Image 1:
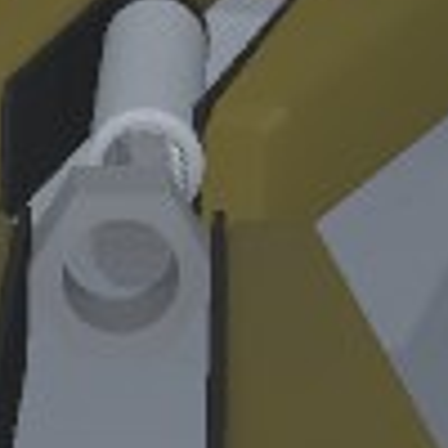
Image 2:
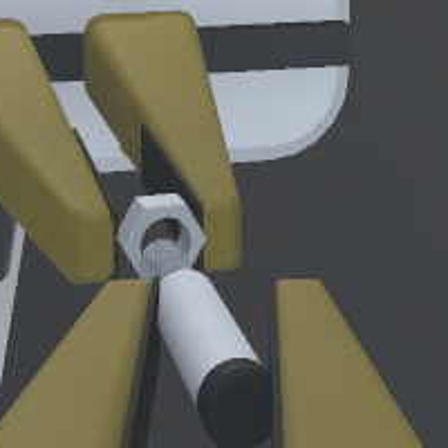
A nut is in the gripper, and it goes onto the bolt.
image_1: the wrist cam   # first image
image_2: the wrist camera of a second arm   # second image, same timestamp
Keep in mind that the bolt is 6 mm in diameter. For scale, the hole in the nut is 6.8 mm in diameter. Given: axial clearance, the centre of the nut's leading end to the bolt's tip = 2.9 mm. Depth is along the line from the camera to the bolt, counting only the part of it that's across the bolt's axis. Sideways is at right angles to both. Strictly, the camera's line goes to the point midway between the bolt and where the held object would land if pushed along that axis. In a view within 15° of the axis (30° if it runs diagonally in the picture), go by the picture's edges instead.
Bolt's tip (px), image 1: (138, 244)
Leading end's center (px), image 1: (118, 242)
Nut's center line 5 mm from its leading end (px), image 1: (120, 275)
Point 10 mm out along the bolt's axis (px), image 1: (132, 310)
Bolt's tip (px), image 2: (161, 261)
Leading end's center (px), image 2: (165, 243)
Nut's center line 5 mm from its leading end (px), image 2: (156, 231)
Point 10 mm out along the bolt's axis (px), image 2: (147, 235)
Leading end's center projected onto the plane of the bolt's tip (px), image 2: (170, 251)
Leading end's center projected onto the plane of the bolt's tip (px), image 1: (120, 224)
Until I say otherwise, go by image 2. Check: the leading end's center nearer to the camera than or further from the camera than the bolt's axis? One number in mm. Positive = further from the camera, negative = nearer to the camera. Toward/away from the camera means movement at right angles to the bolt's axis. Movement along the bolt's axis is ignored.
-1
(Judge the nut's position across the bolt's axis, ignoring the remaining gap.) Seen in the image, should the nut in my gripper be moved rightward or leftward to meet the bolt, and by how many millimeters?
Leftward, 2 mm
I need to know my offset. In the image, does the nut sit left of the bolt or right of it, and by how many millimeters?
Right of it, 2 mm
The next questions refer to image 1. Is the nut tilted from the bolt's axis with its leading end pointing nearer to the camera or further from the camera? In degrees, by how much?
0.0 degrees
